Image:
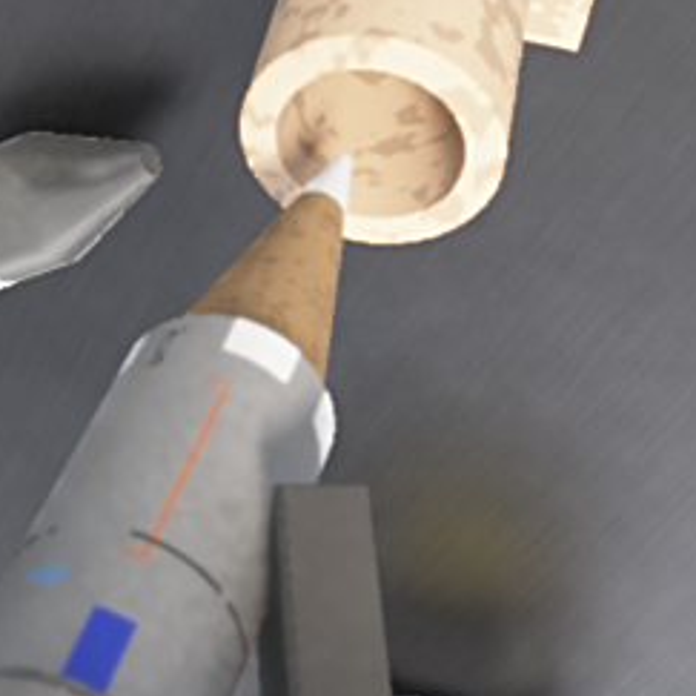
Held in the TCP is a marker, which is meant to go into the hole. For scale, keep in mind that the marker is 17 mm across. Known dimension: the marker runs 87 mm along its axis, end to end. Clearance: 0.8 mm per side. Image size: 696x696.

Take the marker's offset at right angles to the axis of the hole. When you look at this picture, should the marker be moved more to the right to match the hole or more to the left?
right
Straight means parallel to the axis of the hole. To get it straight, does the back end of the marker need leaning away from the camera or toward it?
Away from the camera
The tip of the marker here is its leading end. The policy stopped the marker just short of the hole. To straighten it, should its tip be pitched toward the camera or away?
Its tip should be pitched toward the camera.
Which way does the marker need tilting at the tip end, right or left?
Left
